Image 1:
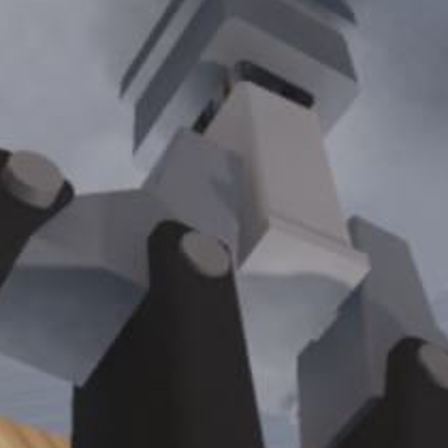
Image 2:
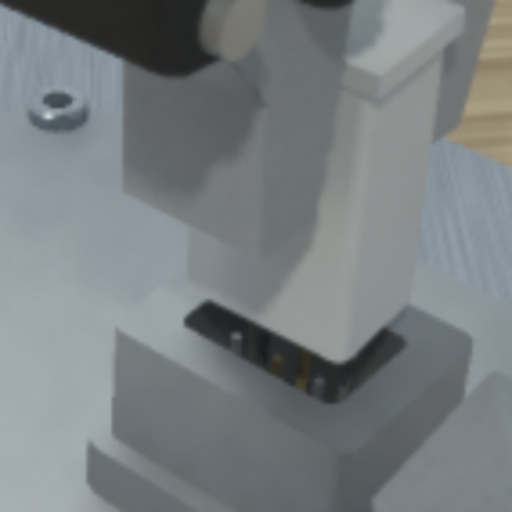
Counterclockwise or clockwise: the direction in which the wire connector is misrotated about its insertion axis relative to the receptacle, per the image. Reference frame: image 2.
counterclockwise
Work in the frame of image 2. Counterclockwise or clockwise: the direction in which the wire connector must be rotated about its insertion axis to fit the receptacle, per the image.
clockwise
